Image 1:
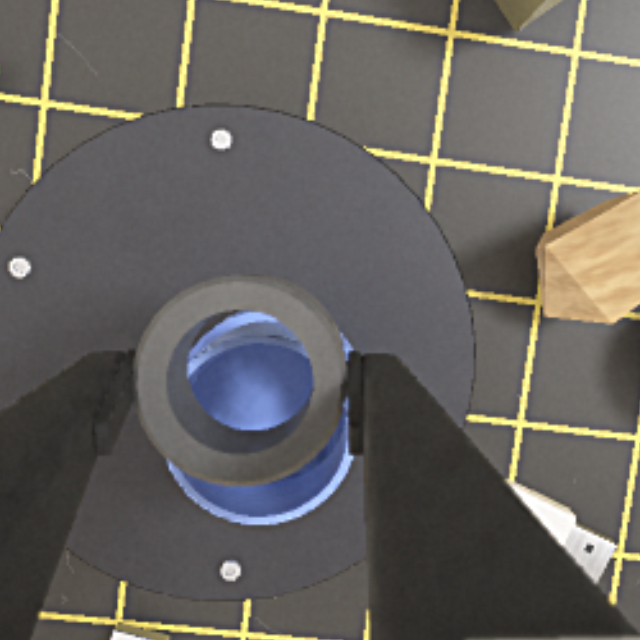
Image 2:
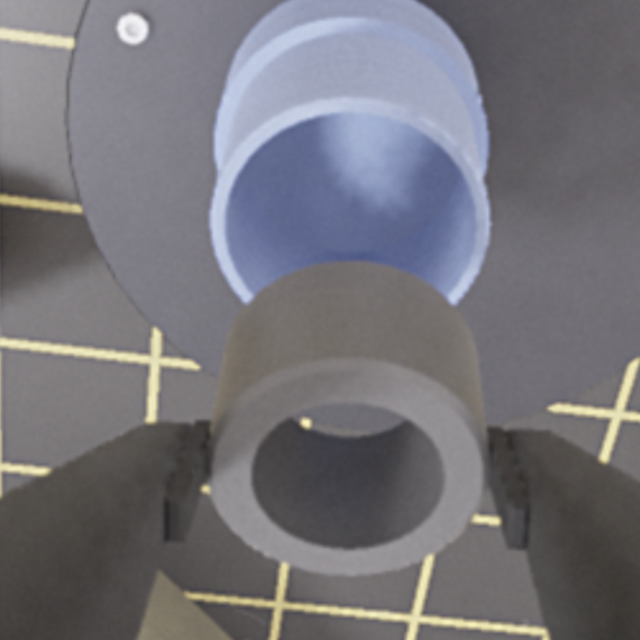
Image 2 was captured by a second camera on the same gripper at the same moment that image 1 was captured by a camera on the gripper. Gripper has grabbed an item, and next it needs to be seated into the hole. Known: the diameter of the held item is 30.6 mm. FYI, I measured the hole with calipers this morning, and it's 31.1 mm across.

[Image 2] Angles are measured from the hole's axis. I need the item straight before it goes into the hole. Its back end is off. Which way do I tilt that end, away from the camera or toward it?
Toward the camera.
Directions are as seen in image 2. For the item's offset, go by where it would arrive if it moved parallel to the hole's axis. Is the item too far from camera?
Yes
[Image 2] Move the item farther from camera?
No
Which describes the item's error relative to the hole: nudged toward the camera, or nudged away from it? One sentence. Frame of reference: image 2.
It's nudged away from the camera.
